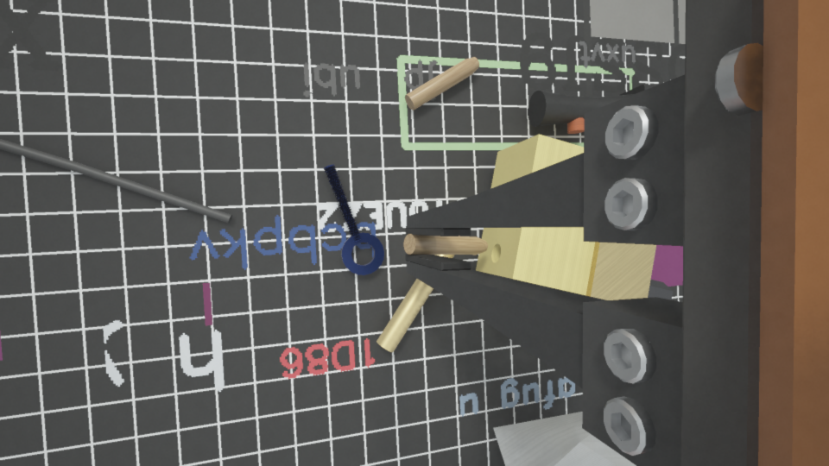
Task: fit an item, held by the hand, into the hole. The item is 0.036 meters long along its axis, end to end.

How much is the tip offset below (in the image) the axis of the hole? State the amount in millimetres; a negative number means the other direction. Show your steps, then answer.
Tip at (483, 246), hole at (496, 253)
Gap along the axis ≈ 5.3 mm
Pushed straight in, it lands at (495, 248)
Its miss has a component of 4.5 px up in the image
Scale that way ≈ 2.49 px/mm
Offset = 4.5 / 2.49 = 1.8 mm
=> -1.8
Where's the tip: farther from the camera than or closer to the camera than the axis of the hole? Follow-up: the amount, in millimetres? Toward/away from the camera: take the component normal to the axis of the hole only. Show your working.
Tip at (483, 246), hole at (496, 253)
Gap along the axis ≈ 5.3 mm
Pushed straight in, it lands at (495, 248)
Its miss has a component of 1.8 px farther from the camera
Scale that way ≈ 1.13 px/mm
Offset = 1.8 / 1.13 = 1.6 mm
=> 1.6 mm farther
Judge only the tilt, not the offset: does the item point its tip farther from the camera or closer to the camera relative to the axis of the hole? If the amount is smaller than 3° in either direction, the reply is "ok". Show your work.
If it were straight, the item would be seen about 66° from end-on
It's seen about 43° from end-on
Its back end leans 66 - 43 = 23° closer to the camera, so its tip points farther from the camera
=> farther
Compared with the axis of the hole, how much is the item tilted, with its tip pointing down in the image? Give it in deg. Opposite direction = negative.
-7
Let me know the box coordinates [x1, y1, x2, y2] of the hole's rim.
[491, 243, 500, 262]
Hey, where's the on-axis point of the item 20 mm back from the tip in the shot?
(445, 245)
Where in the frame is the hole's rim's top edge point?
(498, 243)
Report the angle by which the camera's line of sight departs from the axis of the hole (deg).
64
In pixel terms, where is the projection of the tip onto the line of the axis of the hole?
(484, 250)
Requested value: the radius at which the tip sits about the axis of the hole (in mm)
2.4
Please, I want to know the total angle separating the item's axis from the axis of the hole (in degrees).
24
